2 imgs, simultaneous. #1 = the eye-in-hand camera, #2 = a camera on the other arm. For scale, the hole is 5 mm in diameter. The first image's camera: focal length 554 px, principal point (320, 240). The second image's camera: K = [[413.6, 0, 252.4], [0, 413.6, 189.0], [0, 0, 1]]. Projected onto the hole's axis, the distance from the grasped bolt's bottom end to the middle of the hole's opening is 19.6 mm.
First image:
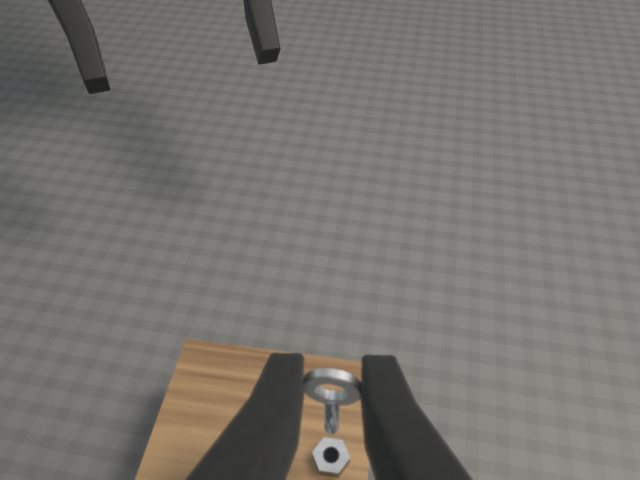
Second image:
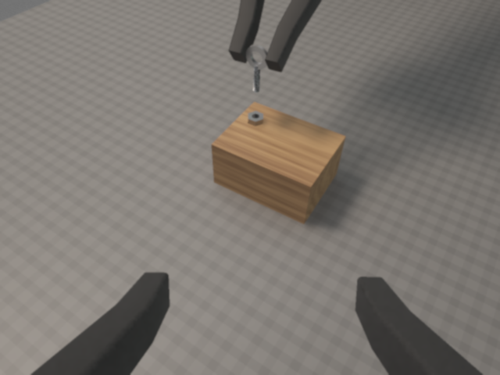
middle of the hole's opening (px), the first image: (331, 454)
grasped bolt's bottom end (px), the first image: (331, 427)
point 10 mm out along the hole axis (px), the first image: (331, 441)
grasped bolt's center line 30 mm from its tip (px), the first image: (332, 374)
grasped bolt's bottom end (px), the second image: (256, 90)
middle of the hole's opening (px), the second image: (255, 116)
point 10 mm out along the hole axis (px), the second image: (256, 103)
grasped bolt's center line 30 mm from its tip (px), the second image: (257, 46)
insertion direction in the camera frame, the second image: [-0.02, 0.67, 0.74]
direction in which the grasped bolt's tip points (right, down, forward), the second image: [-0.02, 0.67, 0.74]
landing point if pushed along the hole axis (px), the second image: (255, 116)
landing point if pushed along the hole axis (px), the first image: (331, 454)
